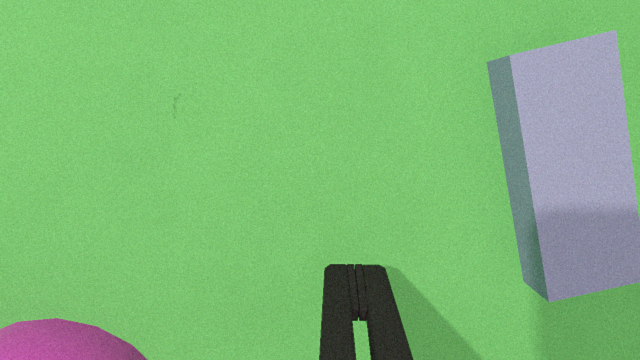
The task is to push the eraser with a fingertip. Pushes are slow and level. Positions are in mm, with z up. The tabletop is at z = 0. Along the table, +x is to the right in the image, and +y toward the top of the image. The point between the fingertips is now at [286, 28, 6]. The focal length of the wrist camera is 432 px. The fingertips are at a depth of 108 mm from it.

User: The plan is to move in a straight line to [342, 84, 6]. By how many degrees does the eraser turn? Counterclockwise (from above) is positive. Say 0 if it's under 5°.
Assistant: -41

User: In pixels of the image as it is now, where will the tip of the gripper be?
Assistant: [598, 36]
